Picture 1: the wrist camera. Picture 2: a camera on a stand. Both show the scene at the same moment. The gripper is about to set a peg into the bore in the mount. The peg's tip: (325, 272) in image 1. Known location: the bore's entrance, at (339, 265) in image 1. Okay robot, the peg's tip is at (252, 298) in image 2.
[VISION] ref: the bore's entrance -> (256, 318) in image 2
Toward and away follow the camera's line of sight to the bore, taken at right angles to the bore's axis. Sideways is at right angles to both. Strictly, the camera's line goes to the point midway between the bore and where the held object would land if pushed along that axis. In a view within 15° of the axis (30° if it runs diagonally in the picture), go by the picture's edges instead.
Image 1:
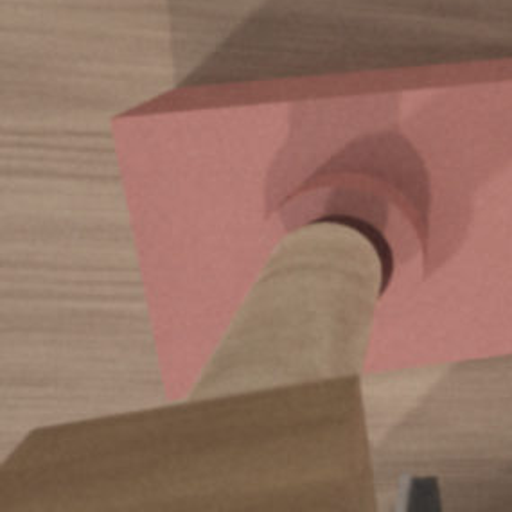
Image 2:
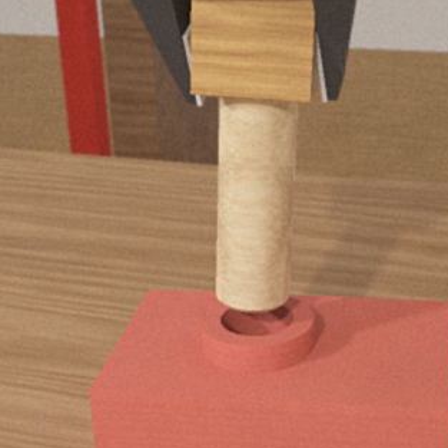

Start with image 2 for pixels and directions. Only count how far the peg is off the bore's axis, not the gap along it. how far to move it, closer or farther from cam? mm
closer, 1.7 mm

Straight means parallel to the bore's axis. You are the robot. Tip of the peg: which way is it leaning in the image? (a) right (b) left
b

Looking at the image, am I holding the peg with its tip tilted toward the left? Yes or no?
Yes

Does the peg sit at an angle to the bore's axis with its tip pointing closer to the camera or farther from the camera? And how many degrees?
closer, 0.8°

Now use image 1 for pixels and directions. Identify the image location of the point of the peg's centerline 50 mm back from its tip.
(265, 427)

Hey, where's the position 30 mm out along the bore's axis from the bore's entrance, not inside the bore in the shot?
(303, 342)

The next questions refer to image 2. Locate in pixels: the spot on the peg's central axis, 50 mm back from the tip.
(257, 145)

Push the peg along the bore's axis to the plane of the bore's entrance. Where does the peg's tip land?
(253, 316)

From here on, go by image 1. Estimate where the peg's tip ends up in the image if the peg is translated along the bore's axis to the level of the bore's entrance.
(331, 259)

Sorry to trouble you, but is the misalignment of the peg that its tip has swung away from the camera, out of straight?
Yes

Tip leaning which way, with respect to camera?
Away from the camera.
